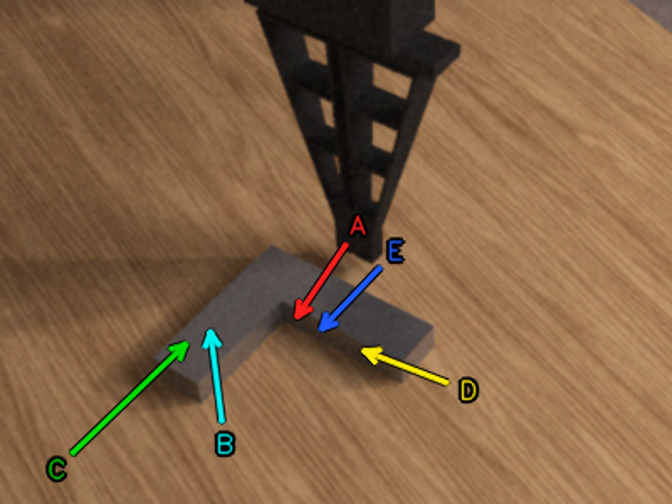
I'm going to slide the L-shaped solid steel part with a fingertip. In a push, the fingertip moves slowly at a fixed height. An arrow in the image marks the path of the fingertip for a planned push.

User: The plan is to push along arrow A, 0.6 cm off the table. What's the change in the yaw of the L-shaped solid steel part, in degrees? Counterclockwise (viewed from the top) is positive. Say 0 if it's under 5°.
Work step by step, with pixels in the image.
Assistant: The push goes from [345, 245] to [297, 316].
In the image, it goes mostly down.
The center of mass is at [290, 322].
The push's line passes through the center of mass.
Pushing down, through the center of mass, slides it with almost no turn.
Answer: 0
